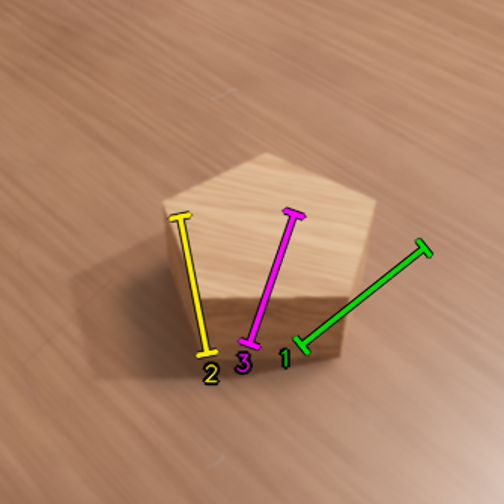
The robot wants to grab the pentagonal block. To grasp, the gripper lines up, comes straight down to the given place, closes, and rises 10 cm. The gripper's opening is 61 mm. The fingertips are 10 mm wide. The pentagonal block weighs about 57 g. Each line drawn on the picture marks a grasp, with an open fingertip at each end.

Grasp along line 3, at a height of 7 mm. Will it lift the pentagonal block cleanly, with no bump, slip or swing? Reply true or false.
false
